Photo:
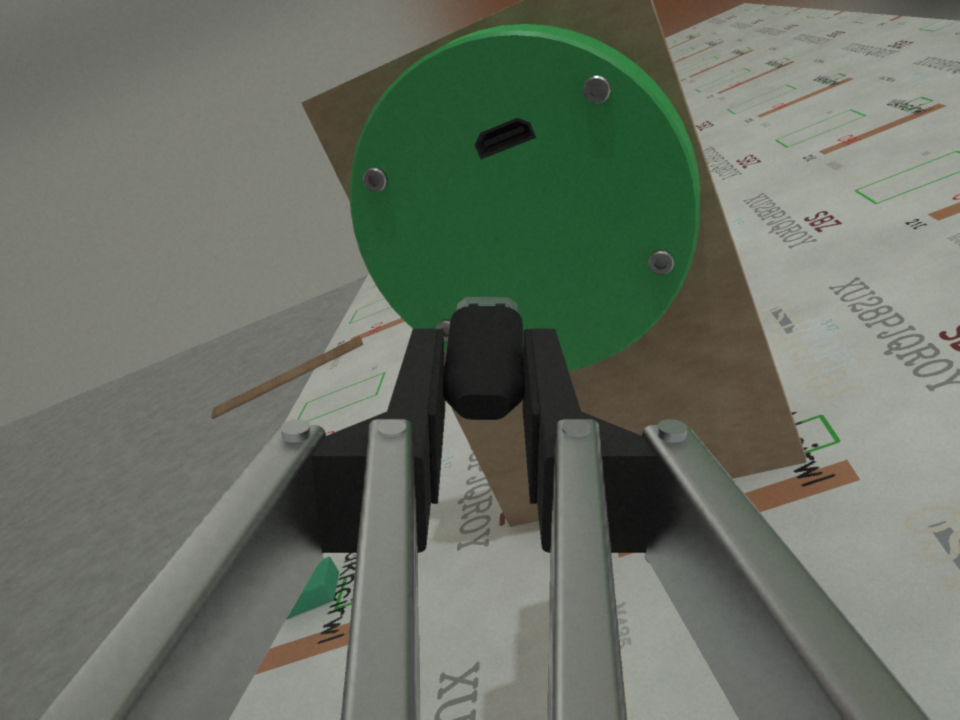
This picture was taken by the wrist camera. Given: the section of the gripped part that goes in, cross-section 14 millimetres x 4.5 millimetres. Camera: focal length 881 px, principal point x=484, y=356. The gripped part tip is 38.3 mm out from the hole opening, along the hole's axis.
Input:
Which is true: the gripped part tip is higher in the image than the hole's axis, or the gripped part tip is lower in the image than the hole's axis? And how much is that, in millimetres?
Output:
Lower, 30 mm
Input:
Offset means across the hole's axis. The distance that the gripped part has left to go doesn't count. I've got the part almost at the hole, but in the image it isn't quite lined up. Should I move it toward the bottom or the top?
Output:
top
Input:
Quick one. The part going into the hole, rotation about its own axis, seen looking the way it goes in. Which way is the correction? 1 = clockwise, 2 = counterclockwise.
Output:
2
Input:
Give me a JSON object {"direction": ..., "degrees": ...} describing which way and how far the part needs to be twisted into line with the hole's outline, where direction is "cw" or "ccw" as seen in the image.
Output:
{"direction": "ccw", "degrees": 24}
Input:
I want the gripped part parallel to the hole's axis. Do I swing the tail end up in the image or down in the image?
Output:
Up
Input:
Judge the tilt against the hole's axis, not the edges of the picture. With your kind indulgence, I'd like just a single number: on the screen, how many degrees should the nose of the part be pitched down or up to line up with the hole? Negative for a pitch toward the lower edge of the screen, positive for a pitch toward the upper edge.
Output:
-2°
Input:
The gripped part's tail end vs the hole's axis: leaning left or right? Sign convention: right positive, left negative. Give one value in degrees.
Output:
12
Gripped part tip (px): x=487, y=305
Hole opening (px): x=503, y=137
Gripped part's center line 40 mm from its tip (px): x=483, y=397
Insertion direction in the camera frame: [0.23, -0.45, 0.87]
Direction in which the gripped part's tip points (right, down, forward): [0.02, -0.50, 0.87]
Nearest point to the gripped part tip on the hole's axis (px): x=466, y=177
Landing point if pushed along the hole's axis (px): x=518, y=249
